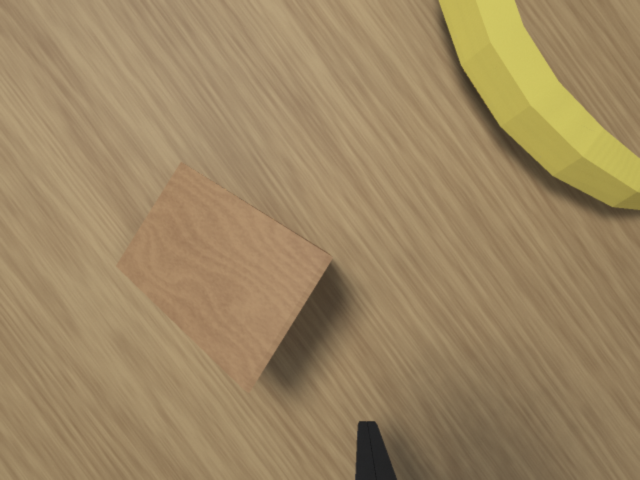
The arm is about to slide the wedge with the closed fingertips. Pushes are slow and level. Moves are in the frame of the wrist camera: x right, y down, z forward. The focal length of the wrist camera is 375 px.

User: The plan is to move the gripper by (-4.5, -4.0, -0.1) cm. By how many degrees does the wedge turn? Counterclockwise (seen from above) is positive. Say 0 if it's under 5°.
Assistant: -11

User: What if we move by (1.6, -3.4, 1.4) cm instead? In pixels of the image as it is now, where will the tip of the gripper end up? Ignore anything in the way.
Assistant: (403, 315)

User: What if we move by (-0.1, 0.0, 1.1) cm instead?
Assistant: (359, 410)

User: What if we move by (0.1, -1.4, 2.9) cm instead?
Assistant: (360, 355)
